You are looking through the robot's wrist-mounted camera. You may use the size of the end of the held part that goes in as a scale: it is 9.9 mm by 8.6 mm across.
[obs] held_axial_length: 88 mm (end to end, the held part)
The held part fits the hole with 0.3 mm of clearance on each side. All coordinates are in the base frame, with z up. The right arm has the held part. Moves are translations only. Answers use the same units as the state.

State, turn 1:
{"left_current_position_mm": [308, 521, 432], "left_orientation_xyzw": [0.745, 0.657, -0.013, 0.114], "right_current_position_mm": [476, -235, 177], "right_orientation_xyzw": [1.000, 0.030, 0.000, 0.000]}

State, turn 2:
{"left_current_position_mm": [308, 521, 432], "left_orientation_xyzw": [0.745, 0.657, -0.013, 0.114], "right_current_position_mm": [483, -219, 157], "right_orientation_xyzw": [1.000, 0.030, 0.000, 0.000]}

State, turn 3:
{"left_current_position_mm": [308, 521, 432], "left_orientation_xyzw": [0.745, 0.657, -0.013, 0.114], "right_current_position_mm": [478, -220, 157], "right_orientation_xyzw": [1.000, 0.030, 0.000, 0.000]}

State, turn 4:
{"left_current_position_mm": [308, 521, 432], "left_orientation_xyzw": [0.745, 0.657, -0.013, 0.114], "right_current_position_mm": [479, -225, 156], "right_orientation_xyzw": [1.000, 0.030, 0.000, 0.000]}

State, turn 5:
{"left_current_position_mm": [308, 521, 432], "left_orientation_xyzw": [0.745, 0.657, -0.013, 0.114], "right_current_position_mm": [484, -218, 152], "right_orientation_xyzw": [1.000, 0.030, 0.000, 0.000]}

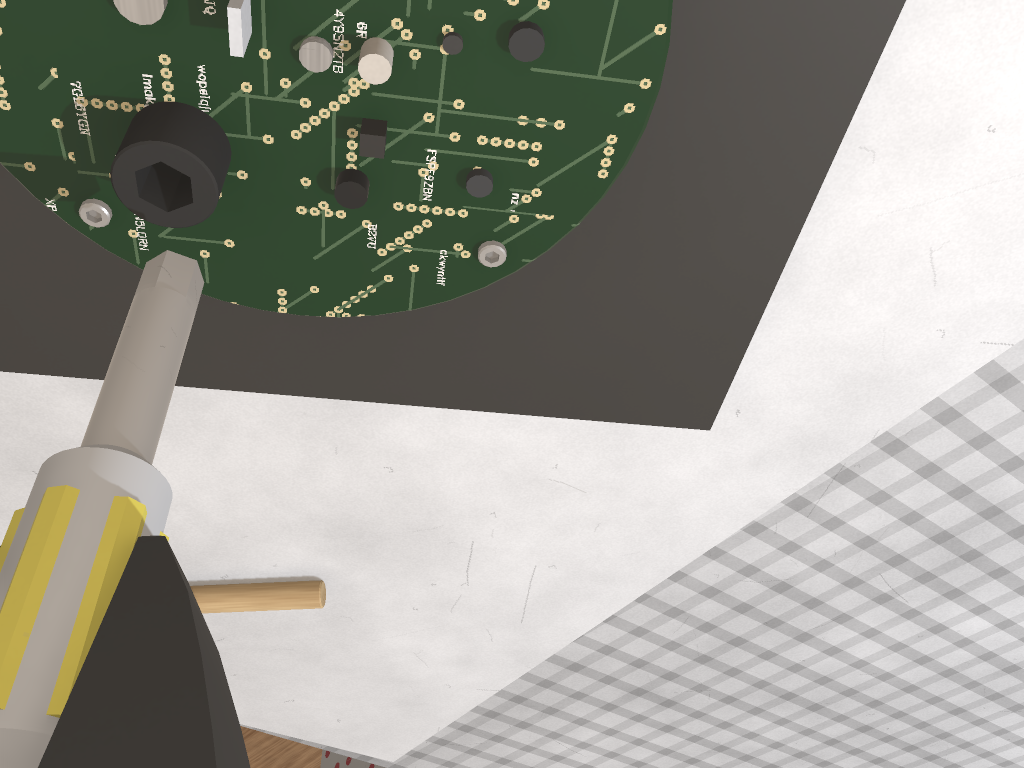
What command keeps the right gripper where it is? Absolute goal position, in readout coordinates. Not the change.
[484, -218, 152]
